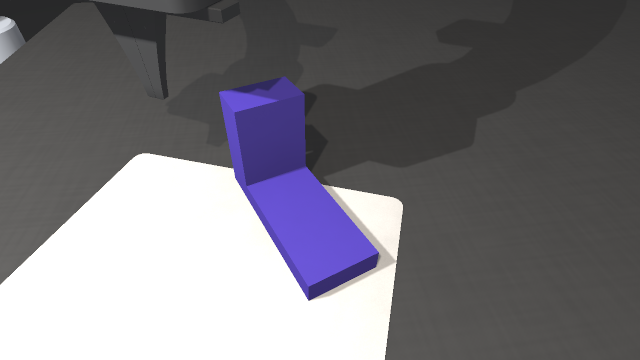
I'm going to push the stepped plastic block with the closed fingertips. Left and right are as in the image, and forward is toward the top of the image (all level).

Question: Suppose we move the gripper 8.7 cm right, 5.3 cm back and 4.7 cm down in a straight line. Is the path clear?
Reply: Yes.
